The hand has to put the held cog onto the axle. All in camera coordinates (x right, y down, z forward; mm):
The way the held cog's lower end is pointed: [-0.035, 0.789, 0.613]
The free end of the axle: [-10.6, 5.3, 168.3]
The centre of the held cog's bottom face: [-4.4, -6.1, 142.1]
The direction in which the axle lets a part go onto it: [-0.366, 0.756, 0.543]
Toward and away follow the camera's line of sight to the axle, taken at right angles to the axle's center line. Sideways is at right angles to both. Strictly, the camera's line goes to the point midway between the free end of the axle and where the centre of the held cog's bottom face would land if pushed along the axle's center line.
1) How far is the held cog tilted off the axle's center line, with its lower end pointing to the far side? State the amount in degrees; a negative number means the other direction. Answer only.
6
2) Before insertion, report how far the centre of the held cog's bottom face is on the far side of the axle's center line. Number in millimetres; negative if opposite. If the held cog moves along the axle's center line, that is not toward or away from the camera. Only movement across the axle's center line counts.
-15.0
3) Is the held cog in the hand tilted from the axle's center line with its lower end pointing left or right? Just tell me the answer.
Right
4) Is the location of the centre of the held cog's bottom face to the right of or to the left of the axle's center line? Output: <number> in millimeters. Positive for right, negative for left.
-0.2
